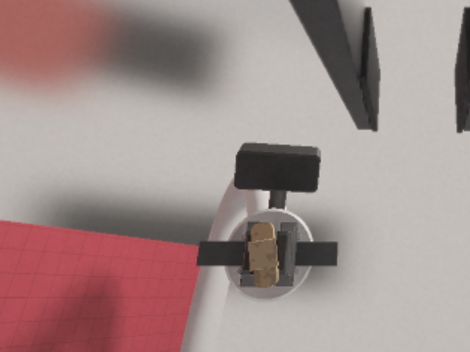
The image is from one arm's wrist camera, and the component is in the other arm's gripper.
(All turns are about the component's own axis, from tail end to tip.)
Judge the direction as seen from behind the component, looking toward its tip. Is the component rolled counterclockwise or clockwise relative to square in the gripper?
Clockwise
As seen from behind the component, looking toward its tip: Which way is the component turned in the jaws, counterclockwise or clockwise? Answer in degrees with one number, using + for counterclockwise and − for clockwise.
-11
